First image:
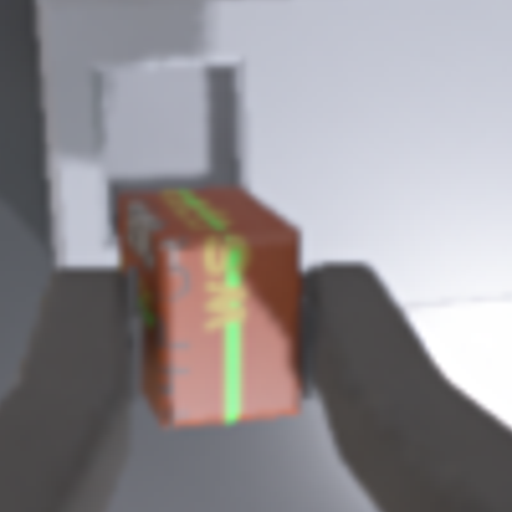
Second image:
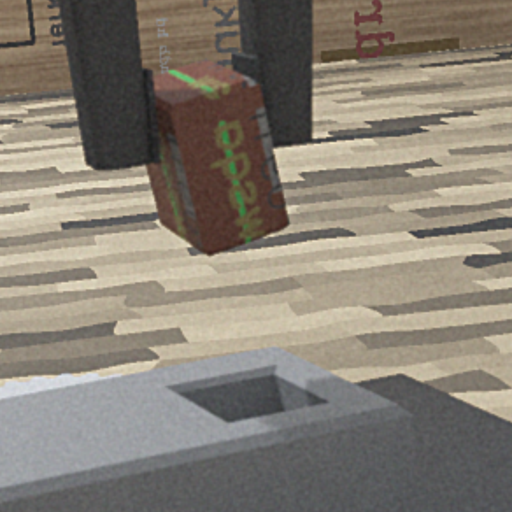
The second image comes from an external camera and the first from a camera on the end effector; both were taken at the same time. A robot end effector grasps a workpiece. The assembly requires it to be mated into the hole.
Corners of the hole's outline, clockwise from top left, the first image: (99, 72), (236, 65), (242, 232), (109, 239)
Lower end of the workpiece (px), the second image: (225, 229)
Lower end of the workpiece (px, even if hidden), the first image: (179, 270)
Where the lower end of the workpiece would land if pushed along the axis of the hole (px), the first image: (171, 205)
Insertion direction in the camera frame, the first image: [0.02, -0.23, 0.97]
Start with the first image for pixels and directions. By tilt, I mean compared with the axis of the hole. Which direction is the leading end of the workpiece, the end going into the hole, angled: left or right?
left
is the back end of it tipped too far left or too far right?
right
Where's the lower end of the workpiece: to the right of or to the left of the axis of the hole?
Left
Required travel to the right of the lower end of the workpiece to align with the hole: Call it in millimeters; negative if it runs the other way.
0.9
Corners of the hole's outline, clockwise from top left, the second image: (173, 386), (273, 367), (337, 398), (231, 420)
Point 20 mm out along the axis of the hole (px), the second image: (244, 272)
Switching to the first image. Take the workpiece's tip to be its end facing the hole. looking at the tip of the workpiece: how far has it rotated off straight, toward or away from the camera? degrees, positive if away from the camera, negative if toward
+4°
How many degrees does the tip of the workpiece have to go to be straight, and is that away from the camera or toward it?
4°, toward the camera
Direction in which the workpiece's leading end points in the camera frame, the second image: [0.22, 0.86, 0.46]
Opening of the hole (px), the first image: (172, 154)
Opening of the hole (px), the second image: (253, 392)
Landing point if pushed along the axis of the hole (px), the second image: (237, 382)
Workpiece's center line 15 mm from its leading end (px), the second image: (204, 142)
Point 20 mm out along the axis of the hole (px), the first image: (177, 197)
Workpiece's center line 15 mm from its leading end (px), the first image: (210, 305)
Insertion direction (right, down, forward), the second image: [0.08, 0.94, 0.33]
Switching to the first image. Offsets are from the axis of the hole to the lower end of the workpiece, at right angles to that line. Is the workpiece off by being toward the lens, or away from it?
Away from the lens, 7.3 mm.
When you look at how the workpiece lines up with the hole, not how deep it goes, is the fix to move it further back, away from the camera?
No
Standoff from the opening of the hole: 25.7 mm
